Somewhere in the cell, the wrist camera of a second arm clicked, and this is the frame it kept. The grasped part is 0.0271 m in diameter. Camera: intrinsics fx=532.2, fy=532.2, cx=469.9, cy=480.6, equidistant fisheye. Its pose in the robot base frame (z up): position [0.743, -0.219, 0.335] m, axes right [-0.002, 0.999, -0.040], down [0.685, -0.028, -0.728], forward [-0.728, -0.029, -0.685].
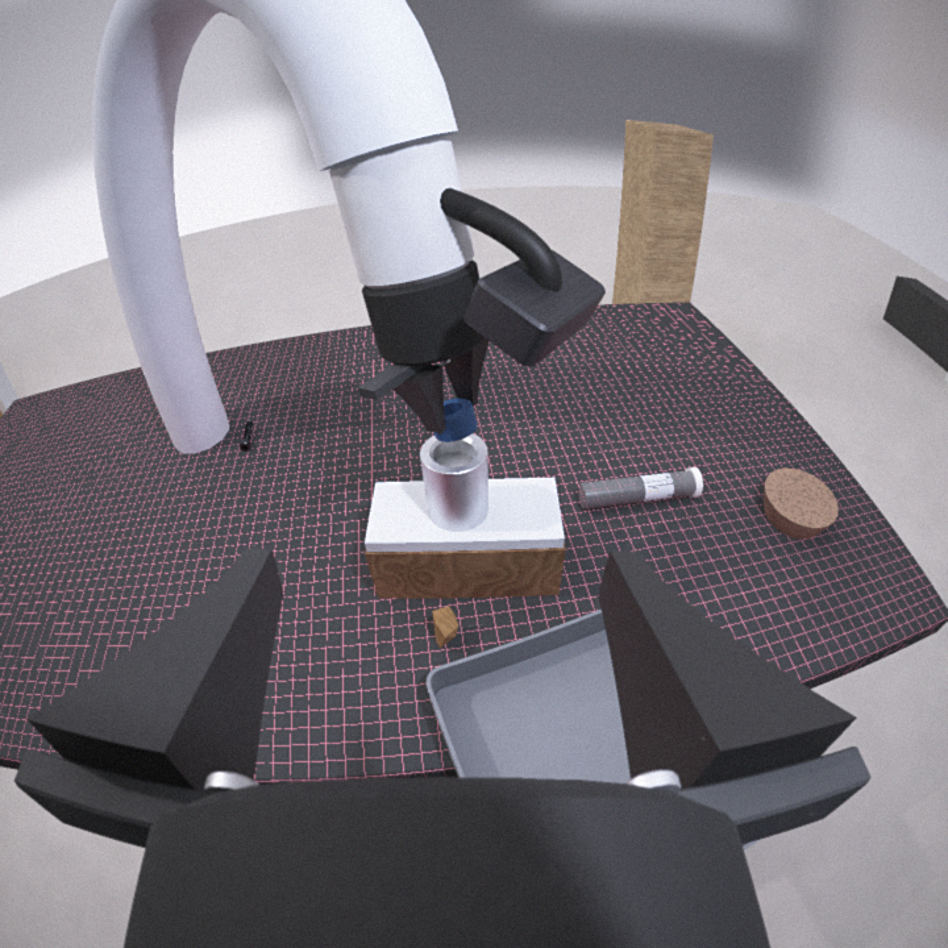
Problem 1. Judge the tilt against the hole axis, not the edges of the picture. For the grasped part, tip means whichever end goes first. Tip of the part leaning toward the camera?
Yes

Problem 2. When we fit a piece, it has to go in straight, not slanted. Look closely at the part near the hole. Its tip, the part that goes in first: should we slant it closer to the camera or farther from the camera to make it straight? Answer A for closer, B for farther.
B

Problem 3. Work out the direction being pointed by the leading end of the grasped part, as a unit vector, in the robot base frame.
[0.13, 0.20, -0.97]

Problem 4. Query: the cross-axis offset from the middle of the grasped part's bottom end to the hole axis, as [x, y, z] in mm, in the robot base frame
[-2.0, -2.6, 0.0]

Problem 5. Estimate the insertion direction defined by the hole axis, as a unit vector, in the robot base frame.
[0.00, 0.00, -1.00]

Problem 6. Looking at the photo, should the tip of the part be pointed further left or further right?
It should be pointed further left.

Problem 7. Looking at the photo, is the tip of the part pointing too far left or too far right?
It's pointing too far right.

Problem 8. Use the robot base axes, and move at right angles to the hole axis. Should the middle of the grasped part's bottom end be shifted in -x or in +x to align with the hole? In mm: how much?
2 mm -x

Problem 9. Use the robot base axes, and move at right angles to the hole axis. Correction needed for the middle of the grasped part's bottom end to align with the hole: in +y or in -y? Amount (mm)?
3 mm -y

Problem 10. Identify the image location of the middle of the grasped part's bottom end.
(456, 429)

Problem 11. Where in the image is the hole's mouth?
(453, 450)

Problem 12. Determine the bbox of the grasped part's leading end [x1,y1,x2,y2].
[434, 418, 477, 442]

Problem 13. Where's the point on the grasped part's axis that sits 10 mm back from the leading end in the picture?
(451, 415)

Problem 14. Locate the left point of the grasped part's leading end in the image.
(434, 435)

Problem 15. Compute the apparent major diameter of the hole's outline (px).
43

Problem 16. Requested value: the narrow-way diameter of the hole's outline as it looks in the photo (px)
28

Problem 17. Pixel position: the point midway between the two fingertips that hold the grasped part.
(452, 417)

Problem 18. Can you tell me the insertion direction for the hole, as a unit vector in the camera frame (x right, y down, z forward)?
[0.04, 0.73, 0.68]

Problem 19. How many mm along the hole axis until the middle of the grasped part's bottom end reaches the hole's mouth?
18 mm

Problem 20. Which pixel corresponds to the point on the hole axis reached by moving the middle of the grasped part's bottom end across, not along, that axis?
(451, 427)

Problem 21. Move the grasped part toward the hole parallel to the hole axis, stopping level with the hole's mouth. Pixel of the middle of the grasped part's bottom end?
(457, 452)
